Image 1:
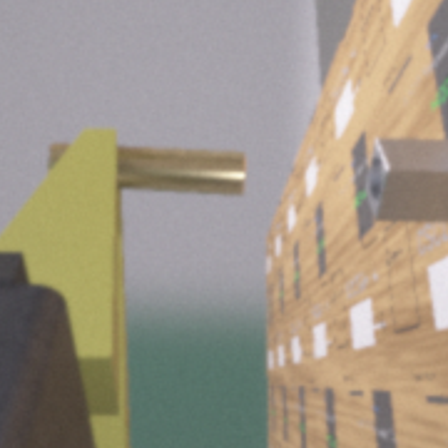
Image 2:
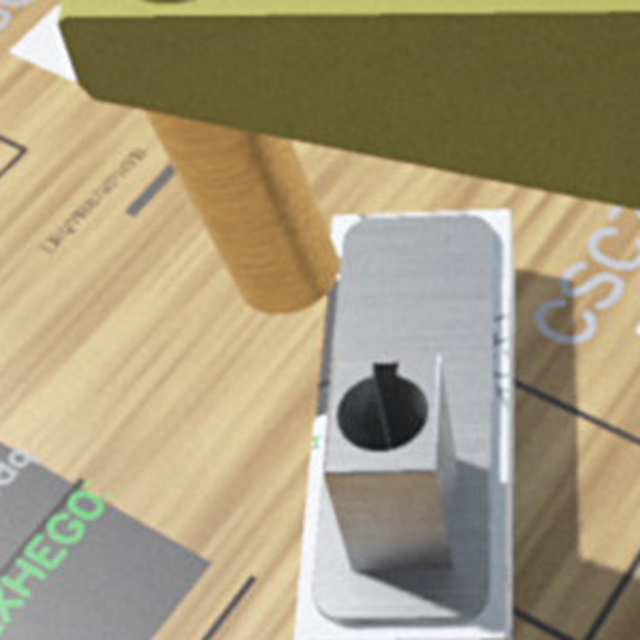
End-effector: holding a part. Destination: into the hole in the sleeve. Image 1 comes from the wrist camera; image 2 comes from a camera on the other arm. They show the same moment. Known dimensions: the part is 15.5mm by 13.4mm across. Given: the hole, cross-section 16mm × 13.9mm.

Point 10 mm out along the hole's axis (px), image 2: (373, 374)
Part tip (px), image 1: (244, 175)
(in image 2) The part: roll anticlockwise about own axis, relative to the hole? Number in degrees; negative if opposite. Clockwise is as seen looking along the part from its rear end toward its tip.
0
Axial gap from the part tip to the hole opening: 41 mm
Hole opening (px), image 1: (375, 179)
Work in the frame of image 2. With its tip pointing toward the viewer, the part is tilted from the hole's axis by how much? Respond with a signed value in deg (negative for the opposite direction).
-1
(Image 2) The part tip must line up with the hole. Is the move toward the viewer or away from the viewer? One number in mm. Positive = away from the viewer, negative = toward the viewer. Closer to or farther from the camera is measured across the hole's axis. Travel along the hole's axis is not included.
+3
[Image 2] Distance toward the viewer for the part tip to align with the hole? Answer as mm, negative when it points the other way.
-3
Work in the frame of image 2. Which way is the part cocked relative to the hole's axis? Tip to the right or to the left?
Right
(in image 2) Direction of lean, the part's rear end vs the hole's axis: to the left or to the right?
Left
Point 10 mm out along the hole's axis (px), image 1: (343, 178)
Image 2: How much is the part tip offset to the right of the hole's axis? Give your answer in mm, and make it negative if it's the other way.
-8
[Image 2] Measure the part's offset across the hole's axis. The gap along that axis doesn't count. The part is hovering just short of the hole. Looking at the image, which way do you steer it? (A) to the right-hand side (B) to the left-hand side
A
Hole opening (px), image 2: (382, 412)
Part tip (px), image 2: (288, 270)
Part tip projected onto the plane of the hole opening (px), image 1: (367, 179)
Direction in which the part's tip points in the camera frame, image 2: [0.18, 0.53, 0.83]
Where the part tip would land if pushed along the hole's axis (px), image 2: (335, 444)
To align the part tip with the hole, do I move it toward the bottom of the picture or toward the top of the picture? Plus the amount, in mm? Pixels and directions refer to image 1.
0 mm
